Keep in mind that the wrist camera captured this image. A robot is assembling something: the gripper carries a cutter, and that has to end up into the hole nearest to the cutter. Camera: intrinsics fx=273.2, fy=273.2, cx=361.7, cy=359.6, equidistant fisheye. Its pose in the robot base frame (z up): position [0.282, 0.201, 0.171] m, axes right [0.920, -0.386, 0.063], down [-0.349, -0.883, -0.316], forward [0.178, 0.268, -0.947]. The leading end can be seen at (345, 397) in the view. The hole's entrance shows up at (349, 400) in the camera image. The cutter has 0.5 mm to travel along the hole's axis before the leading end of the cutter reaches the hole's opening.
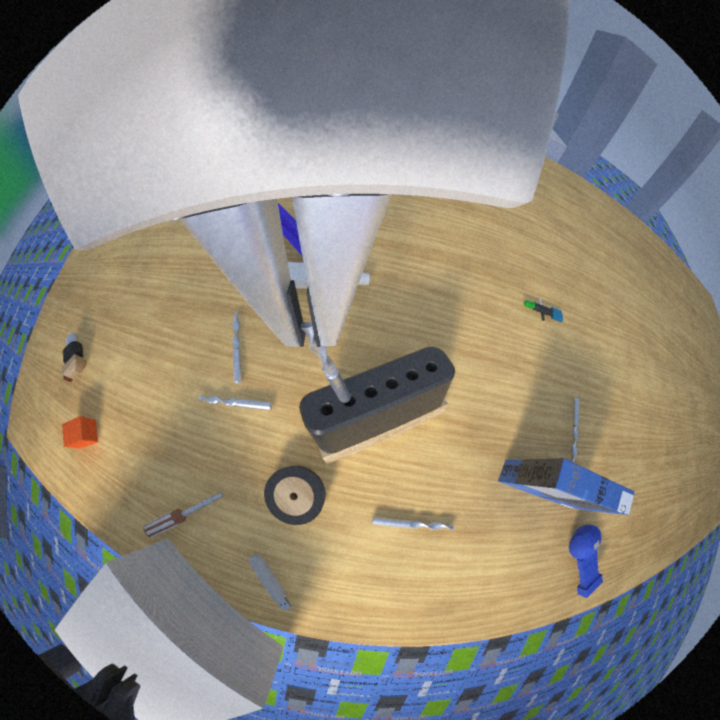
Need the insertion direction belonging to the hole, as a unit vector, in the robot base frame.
[0.00, -0.31, -0.95]

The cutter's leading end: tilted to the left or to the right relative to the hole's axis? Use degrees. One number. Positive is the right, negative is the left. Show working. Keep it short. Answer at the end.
Leading end at (345, 397)
50 mm back along its center line: (318, 348)
If it were straight, that would be at (332, 344)
The difference has a component of 14.7 px to the left
At about 2.31 px/mm, that's 14.7 / 2.31 = 6.4 mm
Its back end leans asin(6.4 / 50) = 7° that way, so its leading end points to the right
Final answer: +7

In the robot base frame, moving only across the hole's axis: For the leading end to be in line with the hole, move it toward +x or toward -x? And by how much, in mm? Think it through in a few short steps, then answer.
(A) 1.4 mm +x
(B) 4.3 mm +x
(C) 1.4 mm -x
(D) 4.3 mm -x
Move to the right ≈ 1.8 mm, along [0.99, -0.16, 0.05]
Move away from the viewer ≈ -2.2 mm, along [0.16, 0.94, -0.30]
x: 1.8 × 0.99 + -2.2 × 0.16 = 1.4 mm
Final answer: A

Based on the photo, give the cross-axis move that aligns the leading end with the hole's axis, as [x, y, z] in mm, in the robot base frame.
[1.4, -2.4, 0.8]

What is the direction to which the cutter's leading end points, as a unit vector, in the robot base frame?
[0.13, -0.32, -0.94]

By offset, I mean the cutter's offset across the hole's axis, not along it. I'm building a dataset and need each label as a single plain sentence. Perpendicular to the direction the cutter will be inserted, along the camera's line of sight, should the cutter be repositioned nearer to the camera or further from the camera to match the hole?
It should be repositioned nearer to the camera.

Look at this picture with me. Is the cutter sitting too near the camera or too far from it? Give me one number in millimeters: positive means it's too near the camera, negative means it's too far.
-2.2 mm

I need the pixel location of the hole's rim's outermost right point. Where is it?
(355, 399)

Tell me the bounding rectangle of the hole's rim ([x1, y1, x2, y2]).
[342, 395, 355, 406]

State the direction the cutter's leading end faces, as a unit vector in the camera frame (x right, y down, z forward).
[0.18, 0.53, 0.83]

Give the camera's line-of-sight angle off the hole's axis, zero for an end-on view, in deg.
27°

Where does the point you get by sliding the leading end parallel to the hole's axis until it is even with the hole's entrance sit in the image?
(345, 397)

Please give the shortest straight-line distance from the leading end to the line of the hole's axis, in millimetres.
2.8 mm
